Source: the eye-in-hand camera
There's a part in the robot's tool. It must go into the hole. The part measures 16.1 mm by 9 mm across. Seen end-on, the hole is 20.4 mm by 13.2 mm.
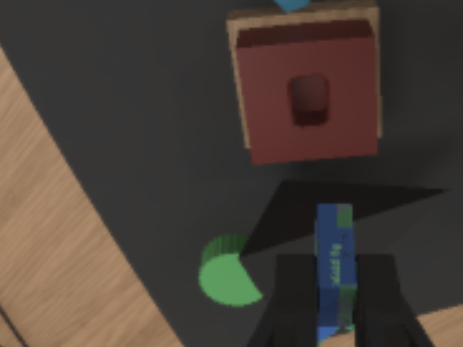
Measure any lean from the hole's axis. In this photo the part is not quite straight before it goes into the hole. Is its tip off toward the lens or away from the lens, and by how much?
Toward the lens, 8.0°
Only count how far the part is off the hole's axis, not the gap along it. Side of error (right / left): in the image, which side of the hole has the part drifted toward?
Right
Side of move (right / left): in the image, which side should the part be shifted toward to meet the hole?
Left
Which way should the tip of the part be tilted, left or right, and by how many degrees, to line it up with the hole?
Left, 3.3 degrees
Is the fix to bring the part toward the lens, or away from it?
Away from the lens, 2.7 mm.
